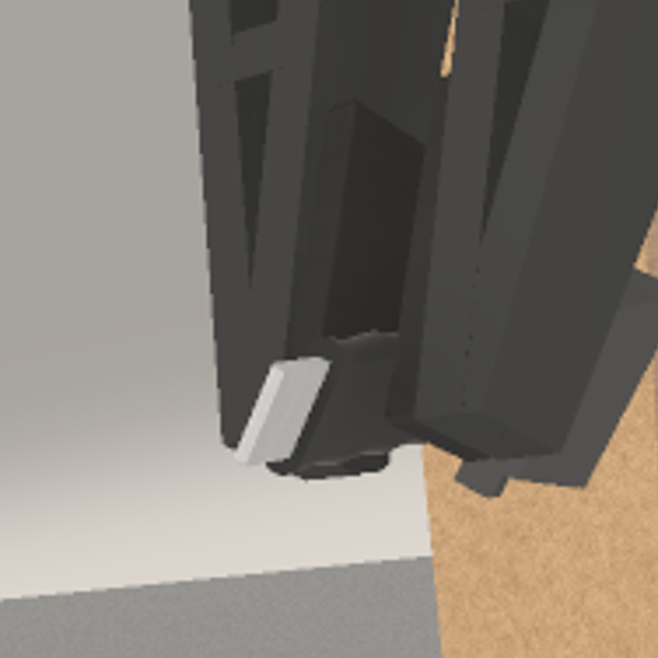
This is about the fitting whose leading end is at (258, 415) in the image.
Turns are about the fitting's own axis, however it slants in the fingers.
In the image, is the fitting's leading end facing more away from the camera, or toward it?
toward
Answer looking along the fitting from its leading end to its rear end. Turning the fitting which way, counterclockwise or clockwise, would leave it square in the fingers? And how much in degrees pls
counterclockwise, 31 degrees
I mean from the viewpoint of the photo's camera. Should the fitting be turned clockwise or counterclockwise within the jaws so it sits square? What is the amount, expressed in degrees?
counterclockwise, 31 degrees
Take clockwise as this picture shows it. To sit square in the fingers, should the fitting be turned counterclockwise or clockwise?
counterclockwise
